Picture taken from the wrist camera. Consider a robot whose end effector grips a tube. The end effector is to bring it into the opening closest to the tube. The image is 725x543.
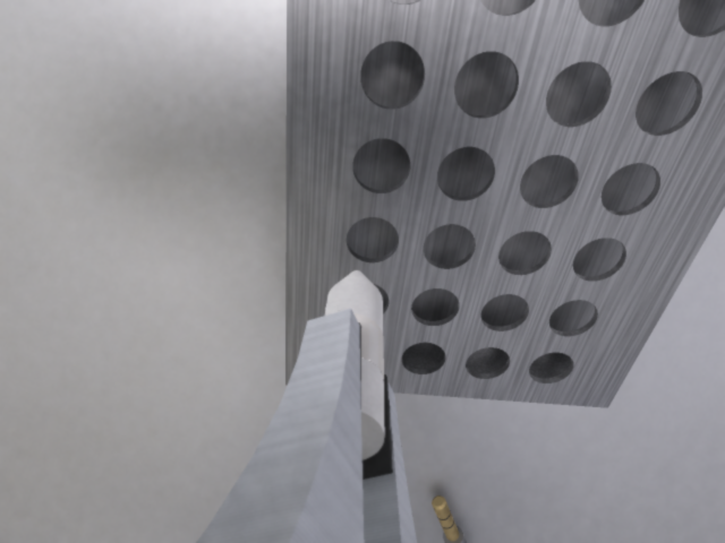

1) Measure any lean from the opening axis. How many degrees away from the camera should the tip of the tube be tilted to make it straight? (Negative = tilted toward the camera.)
-2.7°
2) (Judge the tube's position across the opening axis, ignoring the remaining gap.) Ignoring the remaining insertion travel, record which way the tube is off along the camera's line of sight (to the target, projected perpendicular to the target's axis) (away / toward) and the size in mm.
Away, 1 mm
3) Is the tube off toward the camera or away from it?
away
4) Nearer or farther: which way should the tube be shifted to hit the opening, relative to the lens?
Nearer
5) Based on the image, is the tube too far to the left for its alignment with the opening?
Yes
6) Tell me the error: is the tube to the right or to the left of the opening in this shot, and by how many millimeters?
To the left, 3 millimeters
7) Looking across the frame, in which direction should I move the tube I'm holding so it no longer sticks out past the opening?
To the right.
